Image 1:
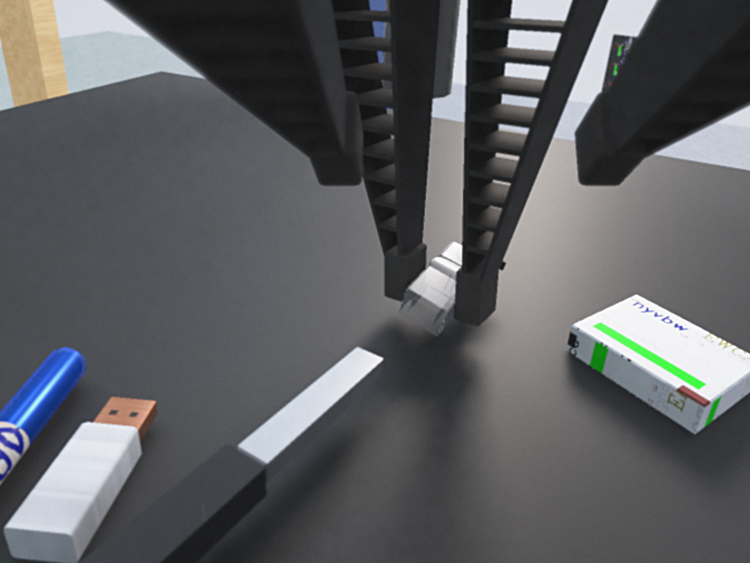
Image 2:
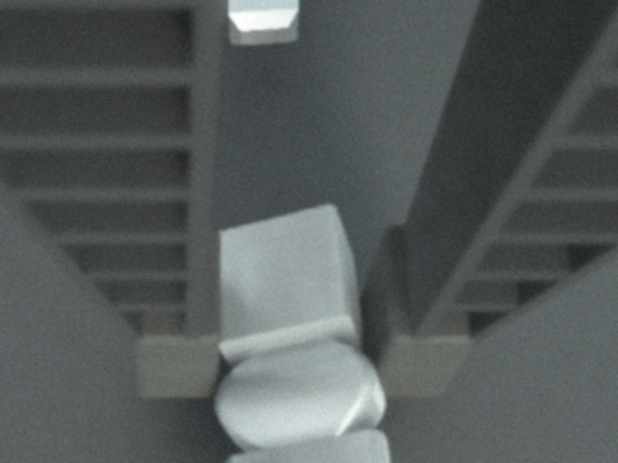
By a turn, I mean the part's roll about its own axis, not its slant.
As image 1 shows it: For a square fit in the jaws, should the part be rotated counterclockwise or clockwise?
Counterclockwise
